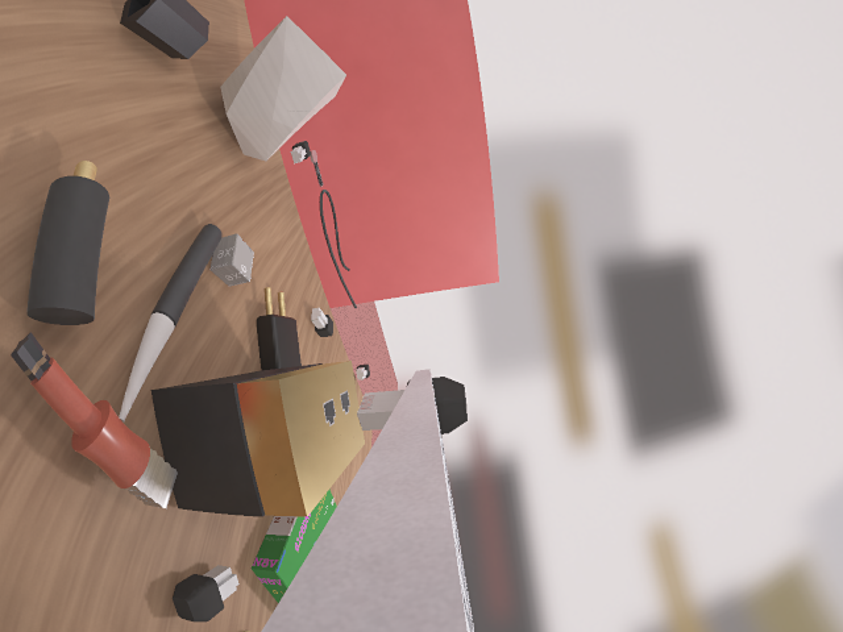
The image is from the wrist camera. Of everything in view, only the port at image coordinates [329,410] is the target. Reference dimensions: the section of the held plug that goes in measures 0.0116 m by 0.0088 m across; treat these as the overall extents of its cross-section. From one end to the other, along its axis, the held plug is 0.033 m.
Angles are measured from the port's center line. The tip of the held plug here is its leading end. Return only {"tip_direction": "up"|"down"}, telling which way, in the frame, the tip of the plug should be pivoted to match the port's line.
{"tip_direction": "down"}
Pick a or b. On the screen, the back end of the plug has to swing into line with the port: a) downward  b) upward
b
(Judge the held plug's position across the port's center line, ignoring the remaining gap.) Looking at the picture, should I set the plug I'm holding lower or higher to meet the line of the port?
higher
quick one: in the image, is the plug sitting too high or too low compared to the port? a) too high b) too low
b
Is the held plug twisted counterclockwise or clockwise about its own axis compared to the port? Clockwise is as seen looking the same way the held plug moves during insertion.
counterclockwise
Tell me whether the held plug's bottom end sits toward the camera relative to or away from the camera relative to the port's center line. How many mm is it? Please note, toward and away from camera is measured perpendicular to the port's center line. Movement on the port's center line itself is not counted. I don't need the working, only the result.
toward, 33 mm
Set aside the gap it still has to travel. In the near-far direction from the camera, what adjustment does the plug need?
Move it farther from the camera.
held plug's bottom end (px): x=363, y=411
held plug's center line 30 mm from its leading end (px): x=457, y=403
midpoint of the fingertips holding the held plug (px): x=428, y=397
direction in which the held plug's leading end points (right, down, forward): [-0.98, 0.12, 0.13]
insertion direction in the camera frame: [-0.99, 0.15, 0.06]
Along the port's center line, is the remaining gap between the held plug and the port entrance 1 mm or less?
no
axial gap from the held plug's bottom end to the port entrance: 23 mm
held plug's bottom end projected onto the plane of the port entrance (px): x=297, y=417
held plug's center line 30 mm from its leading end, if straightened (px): x=456, y=399
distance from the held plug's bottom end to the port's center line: 33 mm
